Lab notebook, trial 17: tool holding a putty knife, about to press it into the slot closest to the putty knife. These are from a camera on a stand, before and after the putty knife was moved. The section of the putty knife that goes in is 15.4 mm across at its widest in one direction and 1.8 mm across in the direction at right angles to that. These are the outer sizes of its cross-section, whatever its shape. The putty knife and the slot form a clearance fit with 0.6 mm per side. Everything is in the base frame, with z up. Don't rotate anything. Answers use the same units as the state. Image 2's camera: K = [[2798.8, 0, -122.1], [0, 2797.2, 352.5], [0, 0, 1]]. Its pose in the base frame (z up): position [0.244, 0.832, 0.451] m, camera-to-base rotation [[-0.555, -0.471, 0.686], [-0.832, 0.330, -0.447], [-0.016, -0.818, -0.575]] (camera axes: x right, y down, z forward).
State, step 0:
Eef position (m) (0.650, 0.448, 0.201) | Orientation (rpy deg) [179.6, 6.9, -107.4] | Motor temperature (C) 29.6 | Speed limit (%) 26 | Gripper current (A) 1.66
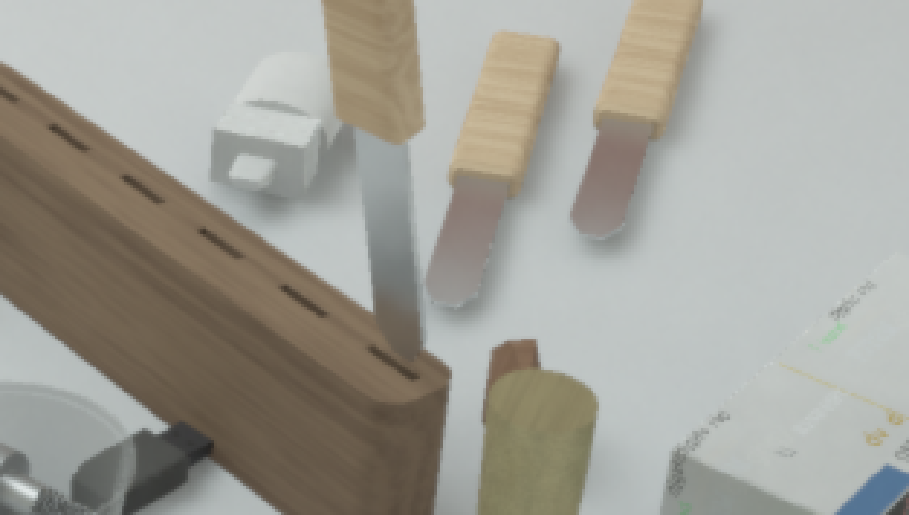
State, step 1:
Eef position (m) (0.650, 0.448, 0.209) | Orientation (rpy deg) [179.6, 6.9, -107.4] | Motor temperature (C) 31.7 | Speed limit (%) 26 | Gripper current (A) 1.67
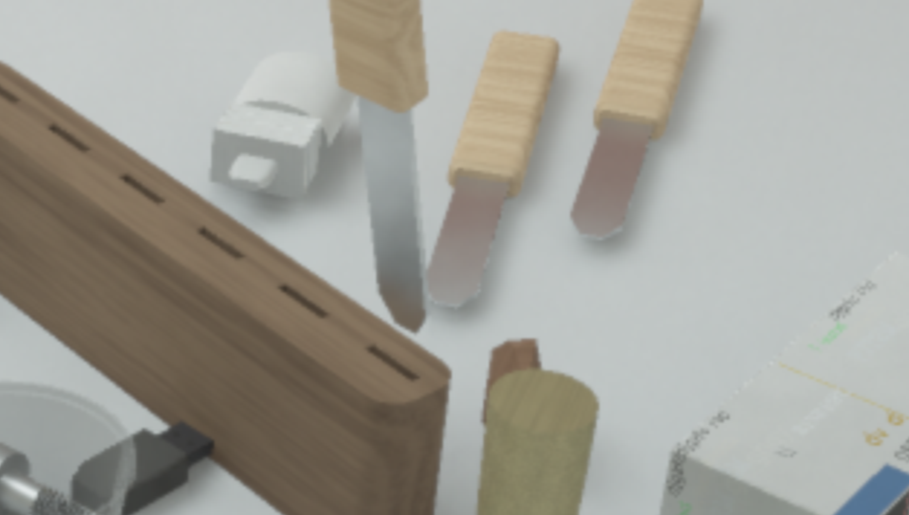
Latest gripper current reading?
1.67 A
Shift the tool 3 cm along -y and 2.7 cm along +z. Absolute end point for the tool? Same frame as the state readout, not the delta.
(0.650, 0.418, 0.236)
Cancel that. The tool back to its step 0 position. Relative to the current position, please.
(0.000, 0.000, -0.008)
